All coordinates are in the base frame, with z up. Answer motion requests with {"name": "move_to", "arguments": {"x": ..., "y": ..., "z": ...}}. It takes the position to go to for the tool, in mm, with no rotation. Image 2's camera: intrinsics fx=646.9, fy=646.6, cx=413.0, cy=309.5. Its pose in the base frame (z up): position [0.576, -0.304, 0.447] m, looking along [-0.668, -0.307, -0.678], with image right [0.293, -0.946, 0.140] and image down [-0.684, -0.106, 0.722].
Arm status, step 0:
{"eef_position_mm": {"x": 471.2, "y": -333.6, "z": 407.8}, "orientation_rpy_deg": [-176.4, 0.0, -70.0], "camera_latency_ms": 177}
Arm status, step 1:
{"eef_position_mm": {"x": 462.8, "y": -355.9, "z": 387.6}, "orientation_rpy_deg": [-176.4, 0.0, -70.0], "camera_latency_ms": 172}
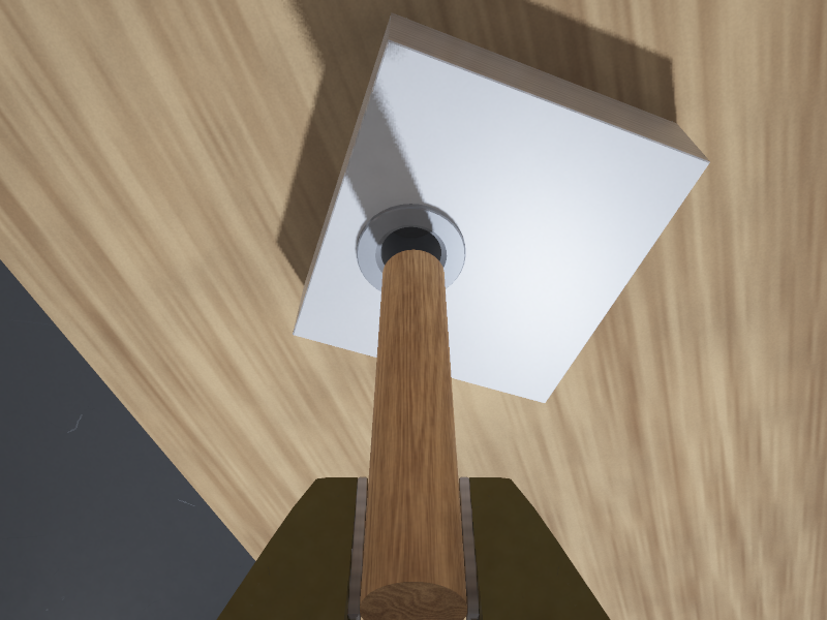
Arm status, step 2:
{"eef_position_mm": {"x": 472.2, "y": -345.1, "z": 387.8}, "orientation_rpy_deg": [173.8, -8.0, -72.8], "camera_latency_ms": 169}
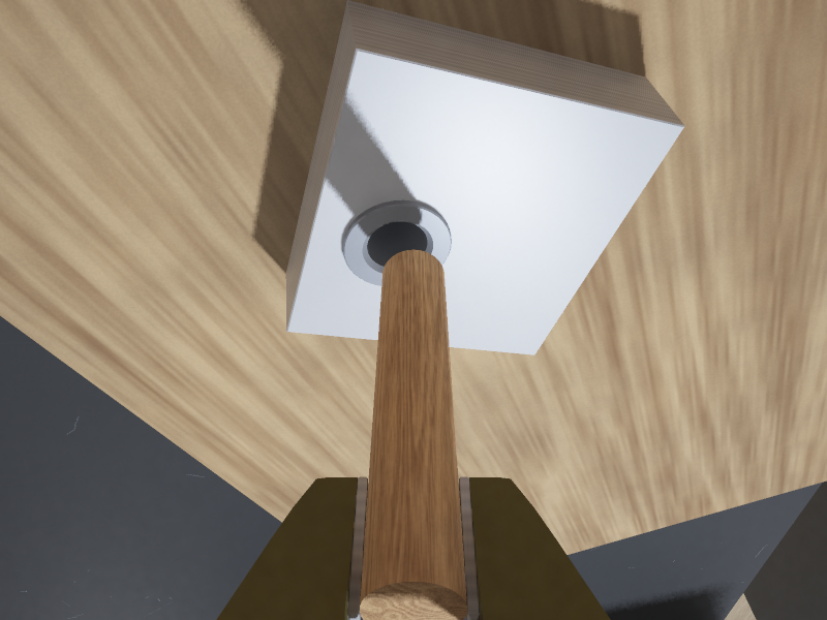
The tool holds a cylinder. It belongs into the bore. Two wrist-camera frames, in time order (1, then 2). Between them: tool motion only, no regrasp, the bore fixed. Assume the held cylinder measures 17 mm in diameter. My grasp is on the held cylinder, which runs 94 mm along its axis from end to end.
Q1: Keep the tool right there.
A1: {"name": "move_to", "arguments": {"x": 472.2, "y": -345.1, "z": 387.8}}
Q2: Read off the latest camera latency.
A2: 169 ms
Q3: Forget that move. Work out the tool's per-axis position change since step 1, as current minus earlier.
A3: {"x": 9.4, "y": 10.8, "z": 0.2}
